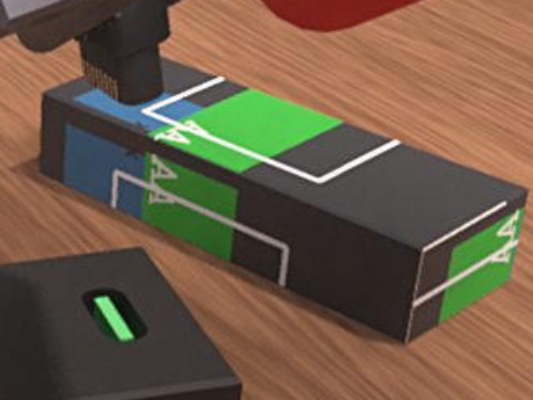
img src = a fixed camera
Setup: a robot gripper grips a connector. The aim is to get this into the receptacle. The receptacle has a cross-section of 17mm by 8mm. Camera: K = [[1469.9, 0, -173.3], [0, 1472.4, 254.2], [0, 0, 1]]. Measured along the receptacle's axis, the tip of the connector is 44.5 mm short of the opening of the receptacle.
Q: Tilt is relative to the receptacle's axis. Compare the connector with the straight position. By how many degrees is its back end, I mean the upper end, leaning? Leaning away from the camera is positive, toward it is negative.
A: -4°
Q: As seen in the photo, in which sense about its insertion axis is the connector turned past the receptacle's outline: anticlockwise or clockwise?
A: anticlockwise
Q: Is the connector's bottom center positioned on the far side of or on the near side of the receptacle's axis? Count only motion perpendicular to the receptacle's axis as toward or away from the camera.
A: Near side
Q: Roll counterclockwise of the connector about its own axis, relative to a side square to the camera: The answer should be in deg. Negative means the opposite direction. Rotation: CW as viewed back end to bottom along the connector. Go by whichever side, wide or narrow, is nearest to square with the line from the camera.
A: +26
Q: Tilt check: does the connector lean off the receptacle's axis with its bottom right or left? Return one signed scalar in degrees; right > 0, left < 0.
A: +10
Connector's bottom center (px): (123, 84)
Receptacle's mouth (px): (113, 313)
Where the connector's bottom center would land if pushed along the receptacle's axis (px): (108, 329)
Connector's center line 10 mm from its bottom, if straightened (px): (127, 22)
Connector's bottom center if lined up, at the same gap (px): (129, 71)
